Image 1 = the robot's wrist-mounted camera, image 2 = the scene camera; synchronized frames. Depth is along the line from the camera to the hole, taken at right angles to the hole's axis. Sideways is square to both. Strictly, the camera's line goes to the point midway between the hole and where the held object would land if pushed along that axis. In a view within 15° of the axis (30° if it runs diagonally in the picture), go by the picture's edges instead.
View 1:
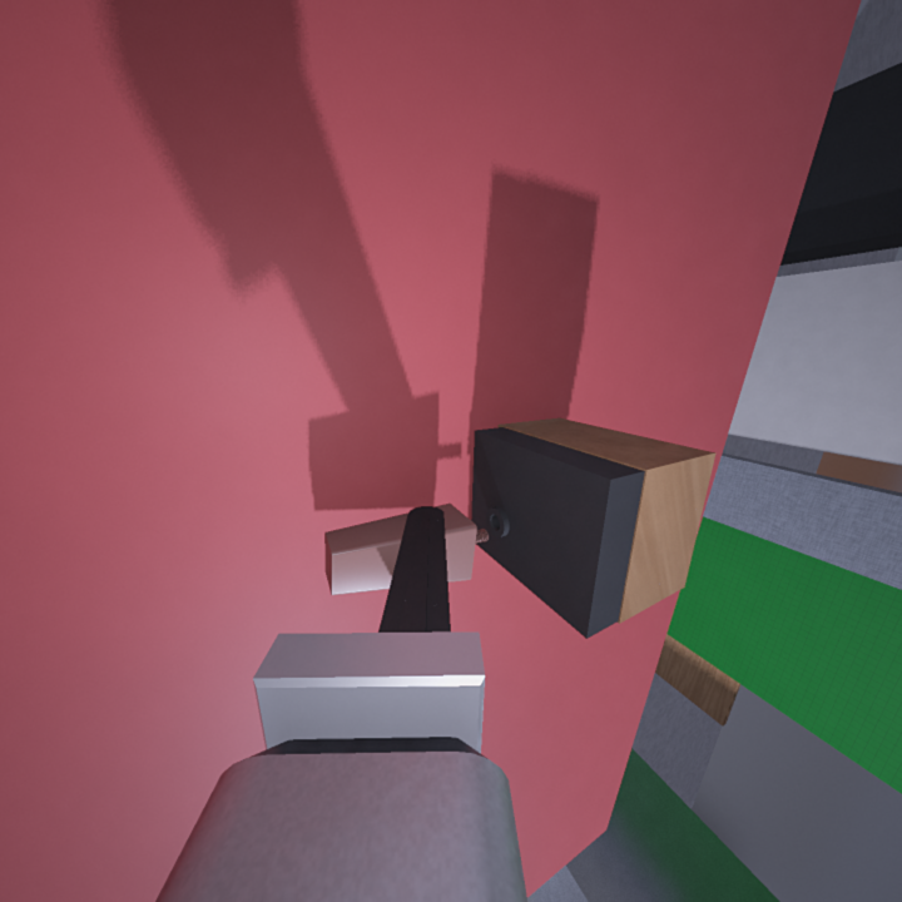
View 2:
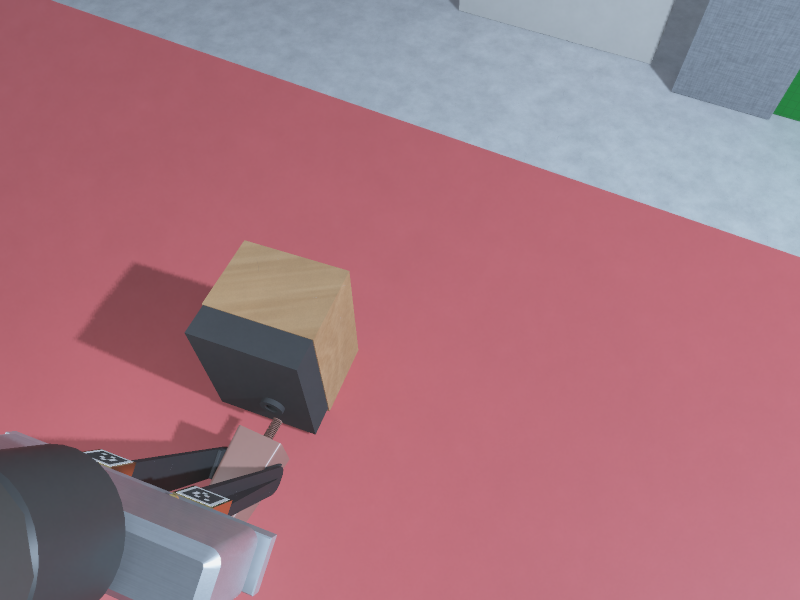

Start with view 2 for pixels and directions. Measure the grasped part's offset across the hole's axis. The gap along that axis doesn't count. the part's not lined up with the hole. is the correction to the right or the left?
to the left
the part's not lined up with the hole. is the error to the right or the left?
to the right
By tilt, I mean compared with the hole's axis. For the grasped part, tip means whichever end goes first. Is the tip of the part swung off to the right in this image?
Yes.
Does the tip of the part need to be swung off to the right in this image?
No.
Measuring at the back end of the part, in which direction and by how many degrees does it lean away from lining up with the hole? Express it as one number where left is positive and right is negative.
+3°
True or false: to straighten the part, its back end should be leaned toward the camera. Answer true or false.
true
